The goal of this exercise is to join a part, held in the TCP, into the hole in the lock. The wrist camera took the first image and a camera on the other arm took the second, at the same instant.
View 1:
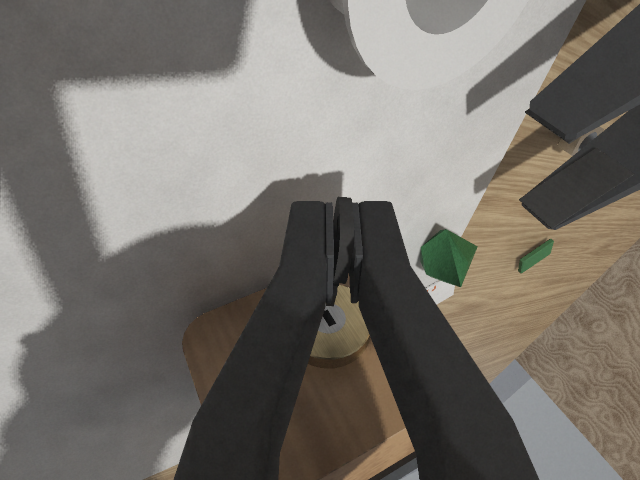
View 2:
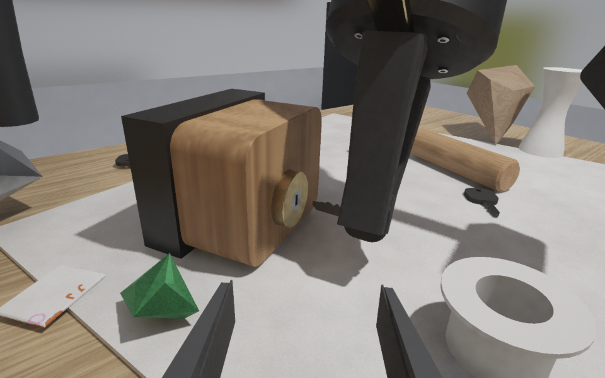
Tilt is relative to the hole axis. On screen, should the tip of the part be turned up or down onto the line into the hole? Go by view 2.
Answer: down
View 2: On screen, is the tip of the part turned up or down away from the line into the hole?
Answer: up
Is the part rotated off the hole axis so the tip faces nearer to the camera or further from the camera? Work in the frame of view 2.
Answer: Further
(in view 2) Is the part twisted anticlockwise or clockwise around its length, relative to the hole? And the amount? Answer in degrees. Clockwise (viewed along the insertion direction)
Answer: 28° clockwise
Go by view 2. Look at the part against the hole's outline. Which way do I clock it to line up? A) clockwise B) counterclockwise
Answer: B
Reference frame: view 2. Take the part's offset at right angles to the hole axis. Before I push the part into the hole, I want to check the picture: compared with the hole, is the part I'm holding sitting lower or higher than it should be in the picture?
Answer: higher
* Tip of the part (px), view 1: x=329, y=303
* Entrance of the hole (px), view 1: x=328, y=318
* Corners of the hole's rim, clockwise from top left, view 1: x=320, y=312, x=327, y=309, x=336, y=323, x=329, y=326
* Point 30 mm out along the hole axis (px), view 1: x=329, y=263
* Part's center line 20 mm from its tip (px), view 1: x=337, y=263
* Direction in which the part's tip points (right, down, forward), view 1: [-0.09, 0.70, 0.71]
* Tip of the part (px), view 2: x=313, y=202
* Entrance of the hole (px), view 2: x=296, y=200
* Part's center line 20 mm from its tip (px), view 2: x=348, y=212
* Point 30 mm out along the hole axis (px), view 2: x=350, y=212
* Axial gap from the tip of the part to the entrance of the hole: 10.0 mm
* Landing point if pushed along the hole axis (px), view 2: x=296, y=198
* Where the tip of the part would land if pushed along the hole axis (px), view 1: x=329, y=319
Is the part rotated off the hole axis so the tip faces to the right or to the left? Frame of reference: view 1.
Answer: Left
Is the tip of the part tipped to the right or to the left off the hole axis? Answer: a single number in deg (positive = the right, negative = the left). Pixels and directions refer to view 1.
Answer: -5
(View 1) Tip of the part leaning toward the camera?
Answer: Yes
